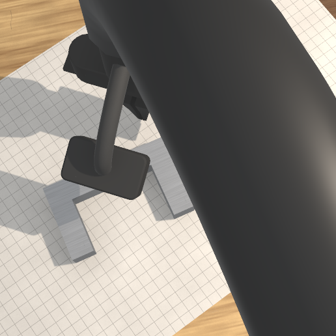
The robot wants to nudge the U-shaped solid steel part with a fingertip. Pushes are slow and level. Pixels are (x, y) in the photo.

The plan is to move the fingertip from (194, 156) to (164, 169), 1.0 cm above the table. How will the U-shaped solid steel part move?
It slides along with almost no turn.
